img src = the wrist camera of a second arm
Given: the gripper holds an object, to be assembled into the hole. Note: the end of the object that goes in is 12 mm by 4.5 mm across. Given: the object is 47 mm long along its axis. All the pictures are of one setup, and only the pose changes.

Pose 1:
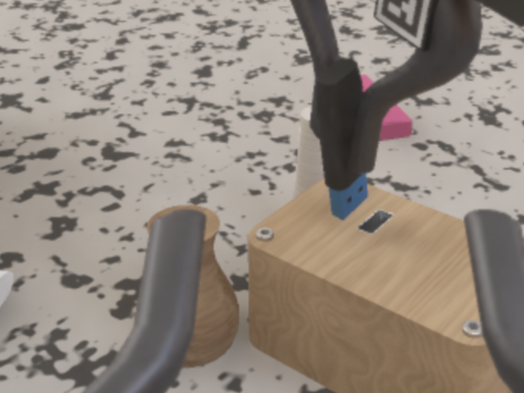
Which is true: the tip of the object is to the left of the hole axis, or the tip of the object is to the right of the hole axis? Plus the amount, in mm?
7.7 mm left
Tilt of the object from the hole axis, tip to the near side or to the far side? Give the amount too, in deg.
12° to the far side
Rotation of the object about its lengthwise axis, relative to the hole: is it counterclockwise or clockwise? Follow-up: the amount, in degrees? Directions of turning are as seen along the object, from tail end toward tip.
5° clockwise
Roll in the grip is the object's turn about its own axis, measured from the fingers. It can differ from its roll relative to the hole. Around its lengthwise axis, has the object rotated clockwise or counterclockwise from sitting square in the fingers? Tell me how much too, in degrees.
16° counterclockwise
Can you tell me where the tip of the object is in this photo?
x=350, y=206
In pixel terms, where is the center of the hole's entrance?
x=375, y=221
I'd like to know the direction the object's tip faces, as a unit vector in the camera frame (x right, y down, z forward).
[0.10, 0.80, 0.59]

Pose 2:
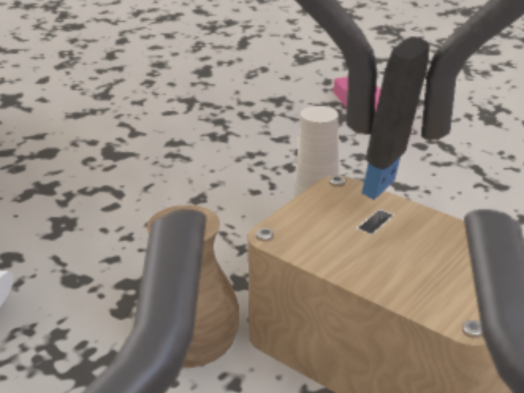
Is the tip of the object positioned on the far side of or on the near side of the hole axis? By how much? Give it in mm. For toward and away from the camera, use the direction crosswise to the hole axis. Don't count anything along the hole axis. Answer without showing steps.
2.2 mm to the far side
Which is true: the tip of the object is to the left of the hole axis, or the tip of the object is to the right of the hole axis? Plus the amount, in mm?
0.0 mm
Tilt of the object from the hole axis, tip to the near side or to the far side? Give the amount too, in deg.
9° to the far side
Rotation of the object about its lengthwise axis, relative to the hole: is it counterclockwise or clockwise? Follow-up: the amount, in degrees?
1° counterclockwise
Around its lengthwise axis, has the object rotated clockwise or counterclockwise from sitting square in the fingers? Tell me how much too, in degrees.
27° clockwise
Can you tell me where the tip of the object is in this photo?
x=378, y=187
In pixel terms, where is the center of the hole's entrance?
x=375, y=221
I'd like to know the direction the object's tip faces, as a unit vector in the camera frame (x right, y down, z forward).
[-0.13, 0.82, 0.56]

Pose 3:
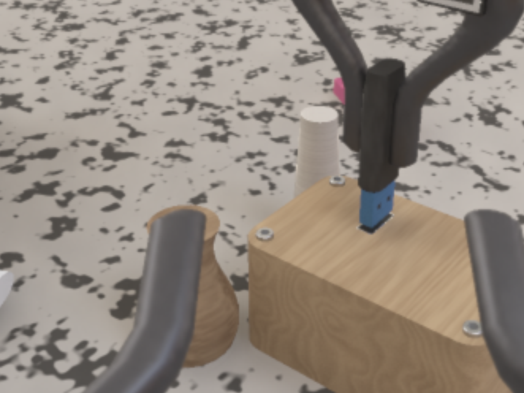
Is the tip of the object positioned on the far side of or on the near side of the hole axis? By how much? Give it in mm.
0.0 mm
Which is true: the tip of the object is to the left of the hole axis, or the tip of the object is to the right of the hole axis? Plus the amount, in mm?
0.0 mm
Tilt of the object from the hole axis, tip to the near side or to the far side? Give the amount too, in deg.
0°
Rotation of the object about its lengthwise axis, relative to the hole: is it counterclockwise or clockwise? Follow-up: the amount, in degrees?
0°
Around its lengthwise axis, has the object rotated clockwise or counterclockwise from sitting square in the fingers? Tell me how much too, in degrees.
0°
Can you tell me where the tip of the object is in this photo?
x=376, y=216
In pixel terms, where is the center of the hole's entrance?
x=375, y=221
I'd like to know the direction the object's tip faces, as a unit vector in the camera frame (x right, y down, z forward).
[-0.02, 0.90, 0.43]

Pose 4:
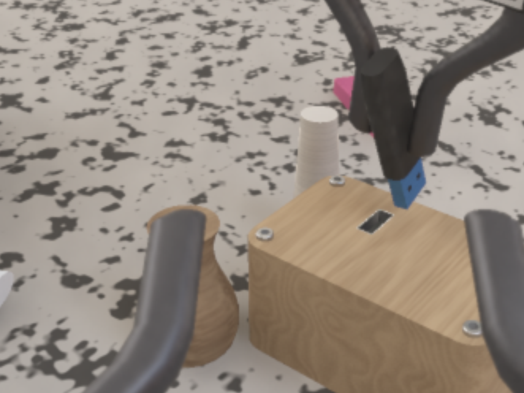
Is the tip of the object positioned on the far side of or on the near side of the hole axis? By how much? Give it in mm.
2.8 mm to the far side
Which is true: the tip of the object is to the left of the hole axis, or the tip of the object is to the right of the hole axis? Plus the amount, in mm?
9.4 mm right
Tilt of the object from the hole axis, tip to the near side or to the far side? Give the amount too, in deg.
13° to the far side
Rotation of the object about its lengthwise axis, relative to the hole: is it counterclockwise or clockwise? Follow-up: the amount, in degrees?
0°
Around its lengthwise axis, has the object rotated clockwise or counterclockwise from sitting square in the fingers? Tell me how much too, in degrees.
3° counterclockwise
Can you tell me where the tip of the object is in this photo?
x=410, y=194
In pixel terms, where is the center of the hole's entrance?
x=375, y=221
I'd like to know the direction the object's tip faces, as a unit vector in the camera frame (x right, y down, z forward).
[0.24, 0.79, 0.57]

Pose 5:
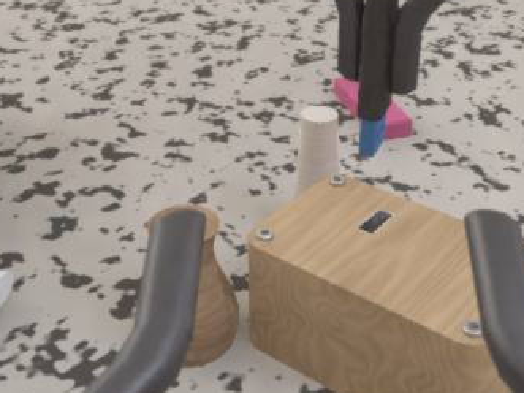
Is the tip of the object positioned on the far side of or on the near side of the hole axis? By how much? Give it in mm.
7.6 mm to the far side
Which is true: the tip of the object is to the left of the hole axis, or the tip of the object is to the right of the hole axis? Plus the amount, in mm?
2.7 mm left
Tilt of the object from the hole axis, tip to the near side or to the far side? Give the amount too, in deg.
1° to the far side
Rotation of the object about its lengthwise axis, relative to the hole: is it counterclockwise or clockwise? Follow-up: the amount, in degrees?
15° counterclockwise
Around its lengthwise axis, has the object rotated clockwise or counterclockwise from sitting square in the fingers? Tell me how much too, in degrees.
15° counterclockwise
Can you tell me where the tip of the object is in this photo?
x=371, y=147
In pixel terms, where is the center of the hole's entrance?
x=375, y=221
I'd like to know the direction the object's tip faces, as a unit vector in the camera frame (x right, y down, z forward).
[-0.03, 0.89, 0.45]

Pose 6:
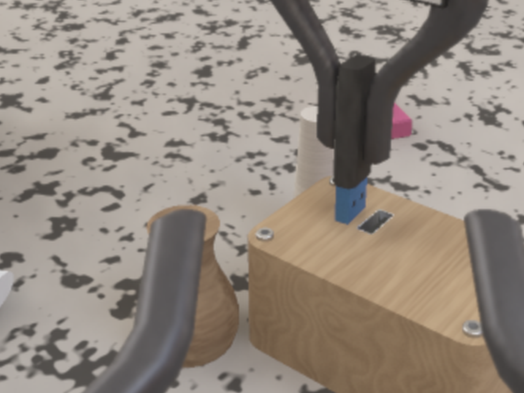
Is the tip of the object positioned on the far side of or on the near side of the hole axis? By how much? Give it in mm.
1.0 mm to the far side
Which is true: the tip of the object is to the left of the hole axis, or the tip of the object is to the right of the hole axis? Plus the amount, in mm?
7.5 mm left
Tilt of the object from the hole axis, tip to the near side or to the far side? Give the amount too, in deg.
3° to the near side
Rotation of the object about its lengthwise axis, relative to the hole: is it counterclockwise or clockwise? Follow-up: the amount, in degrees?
7° counterclockwise
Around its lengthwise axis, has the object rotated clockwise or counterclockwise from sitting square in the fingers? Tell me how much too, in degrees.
11° counterclockwise
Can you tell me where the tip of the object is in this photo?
x=350, y=214
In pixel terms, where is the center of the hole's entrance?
x=375, y=221
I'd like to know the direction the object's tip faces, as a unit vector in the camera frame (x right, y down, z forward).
[-0.03, 0.92, 0.38]

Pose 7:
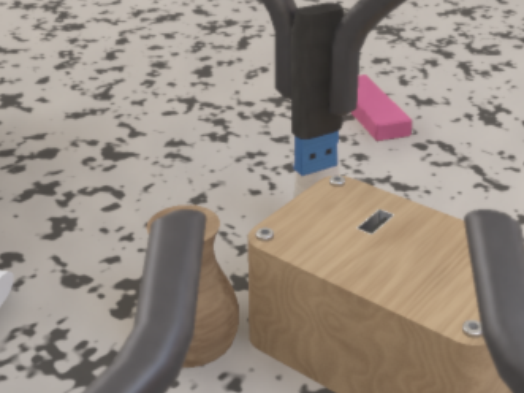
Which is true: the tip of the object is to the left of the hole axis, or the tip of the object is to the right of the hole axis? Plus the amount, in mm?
17.9 mm left
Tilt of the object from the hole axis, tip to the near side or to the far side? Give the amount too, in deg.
0°
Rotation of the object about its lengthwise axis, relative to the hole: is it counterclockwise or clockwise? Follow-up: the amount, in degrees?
23° clockwise
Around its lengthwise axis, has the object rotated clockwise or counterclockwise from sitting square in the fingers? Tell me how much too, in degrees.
23° clockwise
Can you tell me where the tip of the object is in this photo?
x=315, y=168
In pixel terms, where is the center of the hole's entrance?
x=375, y=221
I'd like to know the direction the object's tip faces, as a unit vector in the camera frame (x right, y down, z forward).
[-0.02, 0.90, 0.43]

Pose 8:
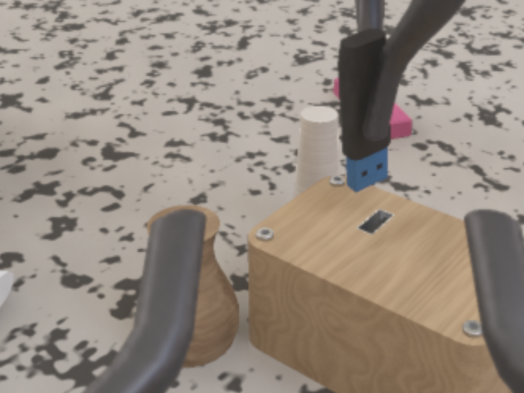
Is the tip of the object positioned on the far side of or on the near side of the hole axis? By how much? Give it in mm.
4.5 mm to the far side
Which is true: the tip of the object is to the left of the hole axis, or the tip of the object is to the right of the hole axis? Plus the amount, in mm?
3.1 mm left
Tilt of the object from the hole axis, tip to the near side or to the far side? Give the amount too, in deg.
7° to the far side
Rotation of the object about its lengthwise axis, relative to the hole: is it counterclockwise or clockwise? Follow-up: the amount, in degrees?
21° clockwise
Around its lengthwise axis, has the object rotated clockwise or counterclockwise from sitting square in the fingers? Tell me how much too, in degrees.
20° counterclockwise
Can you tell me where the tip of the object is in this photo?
x=367, y=181
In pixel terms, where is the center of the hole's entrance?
x=375, y=221
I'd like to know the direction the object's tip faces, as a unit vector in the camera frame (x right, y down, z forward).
[0.06, 0.85, 0.53]
